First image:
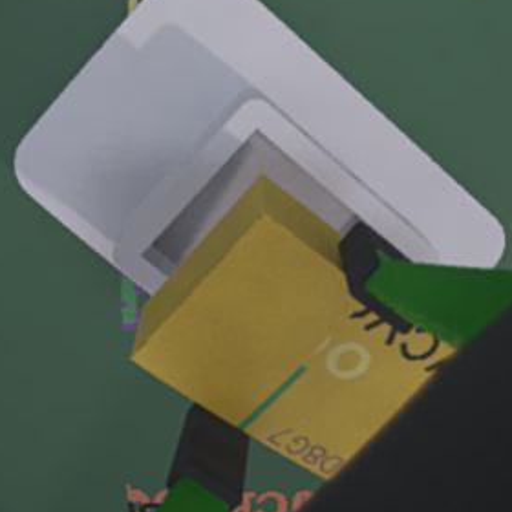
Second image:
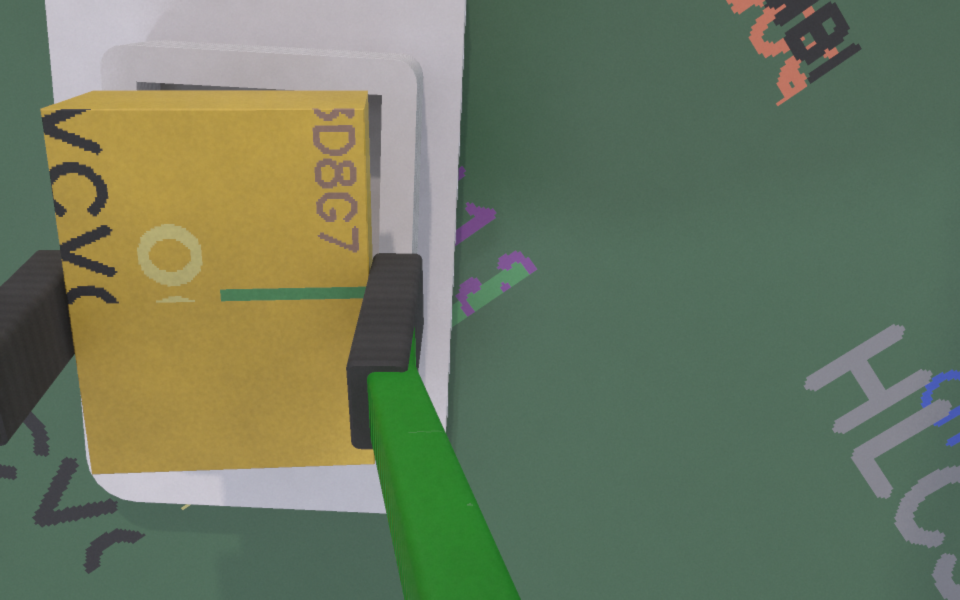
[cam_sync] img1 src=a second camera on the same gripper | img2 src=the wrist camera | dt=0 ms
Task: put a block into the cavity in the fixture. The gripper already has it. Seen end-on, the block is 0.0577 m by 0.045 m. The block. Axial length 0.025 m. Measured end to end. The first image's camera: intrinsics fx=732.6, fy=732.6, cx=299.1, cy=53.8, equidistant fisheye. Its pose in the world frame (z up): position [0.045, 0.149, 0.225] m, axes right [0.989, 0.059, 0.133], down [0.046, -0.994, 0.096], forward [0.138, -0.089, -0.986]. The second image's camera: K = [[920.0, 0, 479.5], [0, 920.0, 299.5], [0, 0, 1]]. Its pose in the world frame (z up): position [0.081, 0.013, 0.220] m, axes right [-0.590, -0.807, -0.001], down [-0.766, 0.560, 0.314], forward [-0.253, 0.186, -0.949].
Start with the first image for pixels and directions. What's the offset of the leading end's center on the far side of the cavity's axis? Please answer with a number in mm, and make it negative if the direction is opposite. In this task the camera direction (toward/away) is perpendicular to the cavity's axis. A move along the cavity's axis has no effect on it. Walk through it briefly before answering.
The first image: leading end at [294, 309], cavity at [280, 262]
The second image: leading end at [244, 256], cavity at [262, 239]
Let g be the gap along the axis, d the offset away from the first image's camera, and s the offset to the right in the first image
s ≈ -0.2 mm
In the first image it looks 12.1 mm out along the axis: 0.38 g + 0.92 d = 12.1
In the second image it looks 4.3 mm out along the axis: 0.34 g - 0.93 d + 0.13 s = 4.3
Solving: g = 22.9 mm, d = 3.7 mm
Answer: +3.7
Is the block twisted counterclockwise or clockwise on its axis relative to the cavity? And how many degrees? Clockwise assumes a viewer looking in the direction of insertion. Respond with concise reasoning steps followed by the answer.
Across its leading end, its midline runs from [236, 367] to [355, 244]
Matched to the cavity, that would run from [233, 365] to [358, 246]
So it's rolled about 2° counterclockwise
Answer: Counterclockwise, 2 deg
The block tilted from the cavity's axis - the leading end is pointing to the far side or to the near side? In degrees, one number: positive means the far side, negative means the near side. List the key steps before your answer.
Leading end at [294, 309]
20 mm back along its center line: [299, 352]
If it were straight, that would be at [305, 347]
The difference has a component of 3.8 px to the far side
At about 3.88 px/mm, that's 3.8 / 3.88 = 1.0 mm
Its tail end leans asin(1.0 / 20) = 3° that way, so its leading end points to the near side
Answer: -3
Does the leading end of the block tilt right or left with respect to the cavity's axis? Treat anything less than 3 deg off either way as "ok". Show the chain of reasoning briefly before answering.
Leading end at [294, 309]
20 mm back along its center line: [299, 352]
If it were straight, that would be at [305, 347]
The difference has a component of 7.5 px left
At about 4.57 px/mm, that's 7.5 / 4.57 = 1.6 mm
Its tail end leans asin(1.6 / 20) = 5° that way, so its leading end points right
Answer: Right
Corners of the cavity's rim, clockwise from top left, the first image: [256, 127], [415, 263], [302, 378], [140, 255]
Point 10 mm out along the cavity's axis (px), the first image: [285, 276]
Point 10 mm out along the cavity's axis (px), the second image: [250, 252]
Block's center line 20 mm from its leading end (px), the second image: [226, 291]
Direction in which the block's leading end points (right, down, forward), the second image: [-0.09, -0.32, 0.94]
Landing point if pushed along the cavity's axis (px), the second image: [272, 225]
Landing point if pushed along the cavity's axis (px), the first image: [283, 273]
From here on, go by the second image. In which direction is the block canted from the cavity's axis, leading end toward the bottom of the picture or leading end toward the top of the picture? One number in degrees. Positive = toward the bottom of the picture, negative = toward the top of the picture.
0
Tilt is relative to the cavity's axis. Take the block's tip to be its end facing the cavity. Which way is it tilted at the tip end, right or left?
left
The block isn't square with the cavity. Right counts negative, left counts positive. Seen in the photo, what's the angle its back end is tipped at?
-5°
